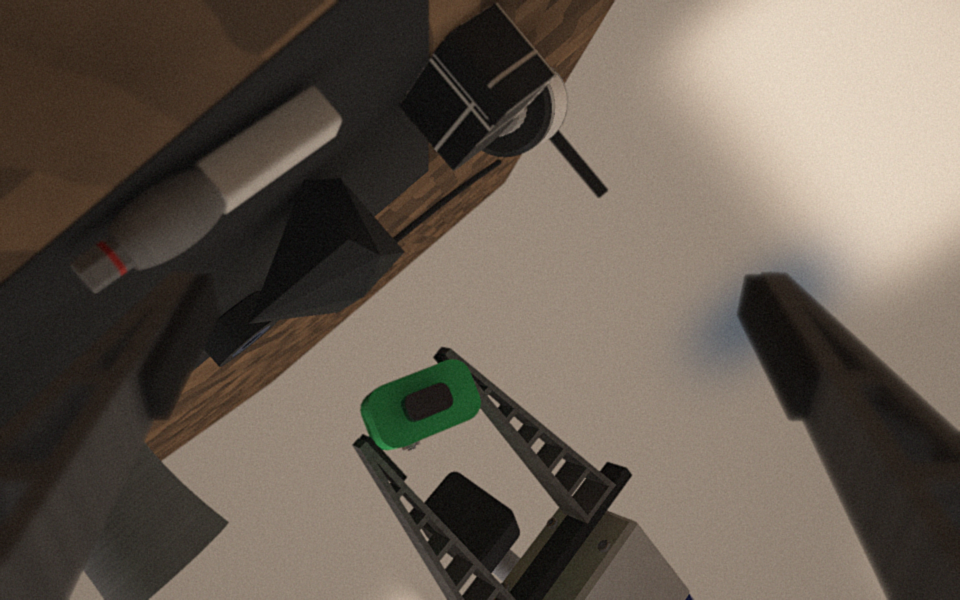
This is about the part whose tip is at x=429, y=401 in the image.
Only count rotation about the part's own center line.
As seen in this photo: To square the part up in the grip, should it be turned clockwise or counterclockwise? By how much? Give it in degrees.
26° counterclockwise
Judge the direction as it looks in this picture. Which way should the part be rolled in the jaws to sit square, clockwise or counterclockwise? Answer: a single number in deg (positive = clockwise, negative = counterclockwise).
-26
